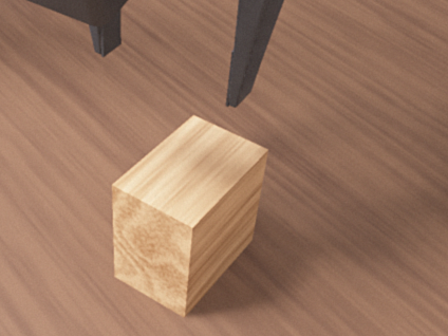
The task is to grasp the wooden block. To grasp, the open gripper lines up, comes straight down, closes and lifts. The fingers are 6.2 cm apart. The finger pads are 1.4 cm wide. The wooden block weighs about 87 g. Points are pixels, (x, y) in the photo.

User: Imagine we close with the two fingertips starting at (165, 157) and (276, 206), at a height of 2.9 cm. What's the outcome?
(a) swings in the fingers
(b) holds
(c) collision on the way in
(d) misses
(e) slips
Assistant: b
